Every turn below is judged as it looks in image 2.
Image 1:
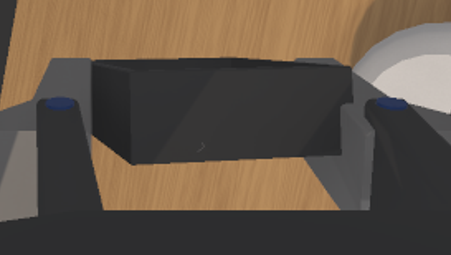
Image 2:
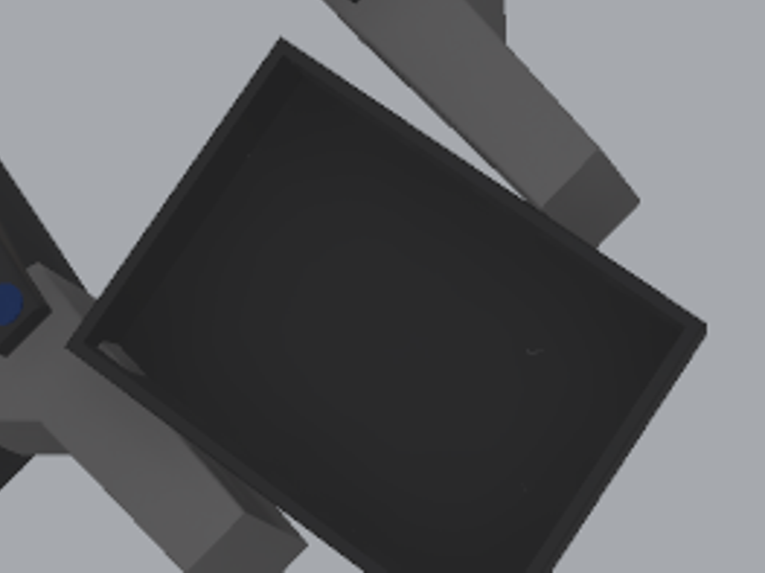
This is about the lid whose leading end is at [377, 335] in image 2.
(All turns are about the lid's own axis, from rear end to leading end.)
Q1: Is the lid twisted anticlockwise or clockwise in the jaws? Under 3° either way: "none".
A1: Anticlockwise
